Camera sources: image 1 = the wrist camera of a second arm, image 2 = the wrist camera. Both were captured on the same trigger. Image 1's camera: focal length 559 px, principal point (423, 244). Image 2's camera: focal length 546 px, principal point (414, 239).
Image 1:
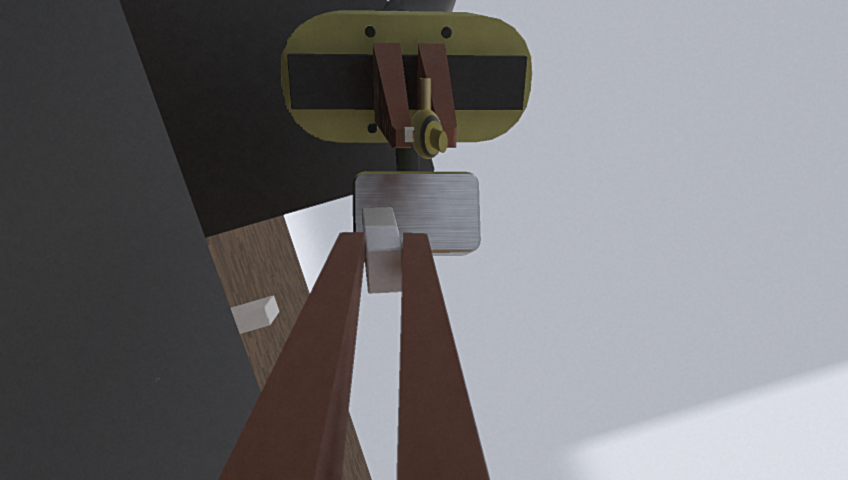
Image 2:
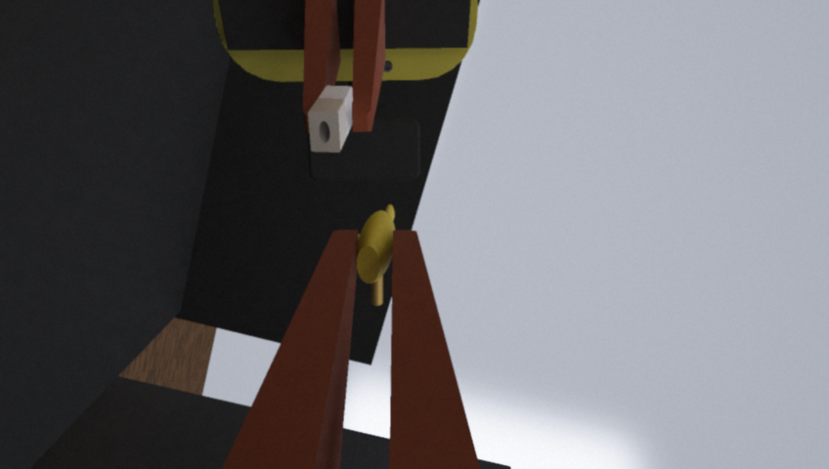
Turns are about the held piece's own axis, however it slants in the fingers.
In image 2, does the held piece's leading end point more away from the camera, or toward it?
away
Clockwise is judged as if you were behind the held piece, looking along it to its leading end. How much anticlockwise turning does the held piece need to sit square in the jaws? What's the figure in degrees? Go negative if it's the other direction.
0
